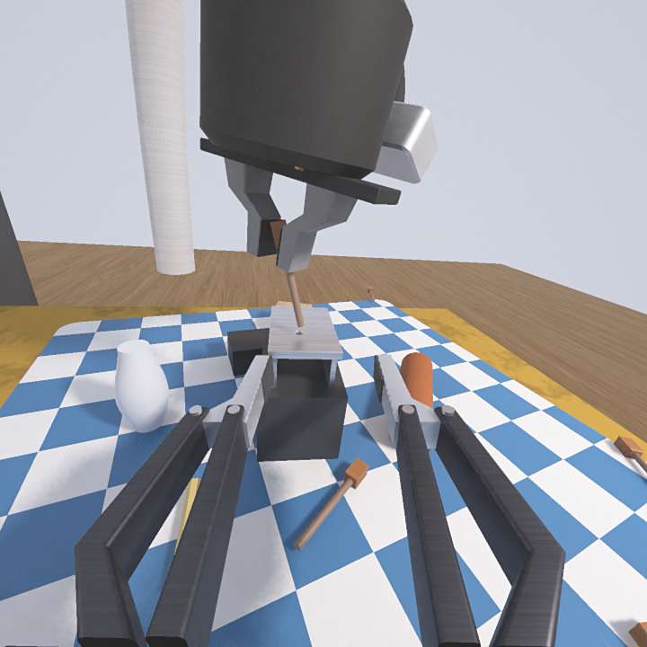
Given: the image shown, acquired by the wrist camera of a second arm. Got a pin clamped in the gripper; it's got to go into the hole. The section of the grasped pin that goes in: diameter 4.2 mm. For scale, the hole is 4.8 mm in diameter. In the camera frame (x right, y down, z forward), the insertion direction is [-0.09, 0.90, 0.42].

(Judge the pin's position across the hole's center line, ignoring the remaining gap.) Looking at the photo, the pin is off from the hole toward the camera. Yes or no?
Yes
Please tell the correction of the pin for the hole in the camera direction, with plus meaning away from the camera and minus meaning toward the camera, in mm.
+2.0 mm
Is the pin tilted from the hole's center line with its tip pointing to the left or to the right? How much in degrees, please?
16° right
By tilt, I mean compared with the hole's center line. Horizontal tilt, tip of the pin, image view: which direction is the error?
Right
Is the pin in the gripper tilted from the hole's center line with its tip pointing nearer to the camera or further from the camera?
nearer
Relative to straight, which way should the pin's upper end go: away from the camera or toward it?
Its upper end should go toward the camera.
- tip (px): (301, 326)
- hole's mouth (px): (299, 332)
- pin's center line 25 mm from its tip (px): (292, 284)
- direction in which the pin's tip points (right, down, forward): [0.19, 0.95, 0.25]
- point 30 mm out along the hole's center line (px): (302, 285)
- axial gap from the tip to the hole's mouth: 5.6 mm
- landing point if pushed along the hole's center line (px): (300, 334)
